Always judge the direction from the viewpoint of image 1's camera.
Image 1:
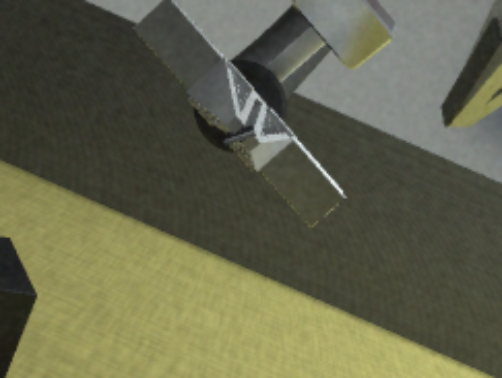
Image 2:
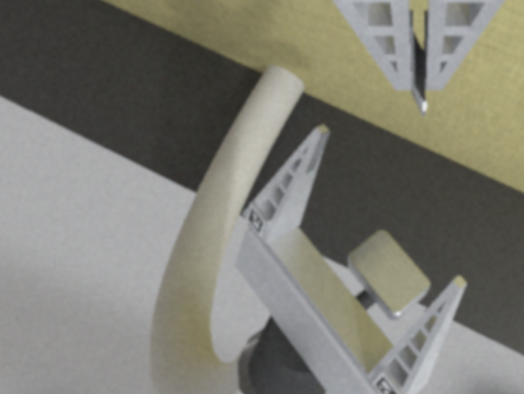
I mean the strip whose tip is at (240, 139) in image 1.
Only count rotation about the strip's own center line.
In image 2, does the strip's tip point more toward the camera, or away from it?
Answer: Away
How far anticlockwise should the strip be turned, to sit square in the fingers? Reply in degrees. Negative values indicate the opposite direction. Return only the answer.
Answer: 23
